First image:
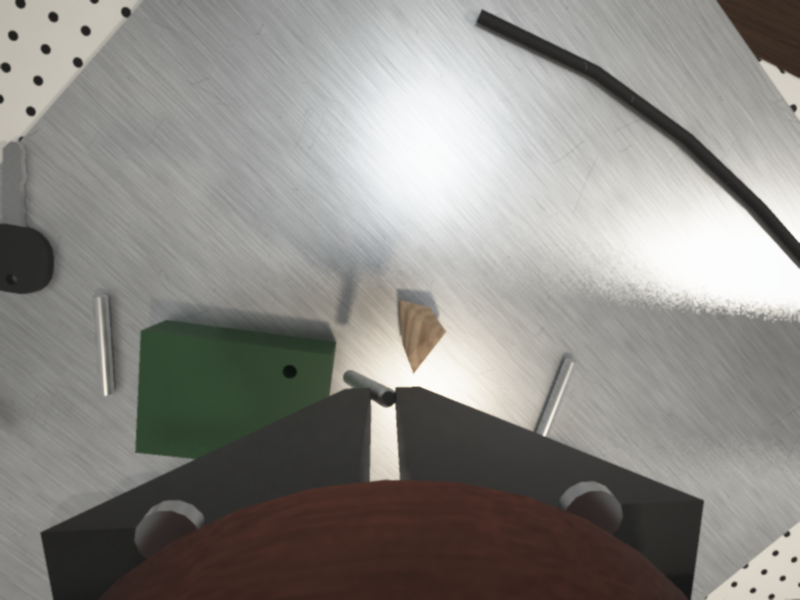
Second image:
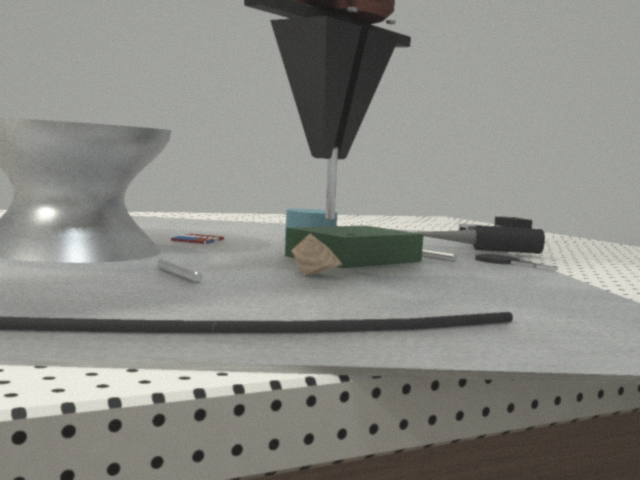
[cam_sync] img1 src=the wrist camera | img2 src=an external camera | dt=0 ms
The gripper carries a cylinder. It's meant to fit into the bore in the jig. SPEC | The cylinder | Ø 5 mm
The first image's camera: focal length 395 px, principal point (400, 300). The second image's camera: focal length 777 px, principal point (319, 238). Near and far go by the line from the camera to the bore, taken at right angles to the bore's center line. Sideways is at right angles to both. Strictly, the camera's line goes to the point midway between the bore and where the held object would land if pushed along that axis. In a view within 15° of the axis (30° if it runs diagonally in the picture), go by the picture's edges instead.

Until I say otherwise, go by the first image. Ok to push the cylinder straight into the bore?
No. Swing the cylinder's back end 11 degrees left and 19 degrees away from the camera, pivoting on its leading end. Move the cylinder 20.2 mm left and 10.3 mm away from the camera. Then push it straight in.
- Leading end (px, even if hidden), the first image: (349, 376)
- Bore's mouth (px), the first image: (289, 371)
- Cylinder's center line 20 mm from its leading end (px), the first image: (365, 385)
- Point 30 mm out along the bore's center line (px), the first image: (266, 407)
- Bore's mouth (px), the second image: (351, 234)
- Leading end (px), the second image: (330, 218)
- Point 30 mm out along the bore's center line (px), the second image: (355, 180)
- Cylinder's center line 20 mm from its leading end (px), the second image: (331, 183)
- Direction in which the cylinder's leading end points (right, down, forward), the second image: [-0.03, 0.88, 0.47]
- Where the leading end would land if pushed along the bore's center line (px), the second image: (328, 236)
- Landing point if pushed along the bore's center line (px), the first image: (351, 367)
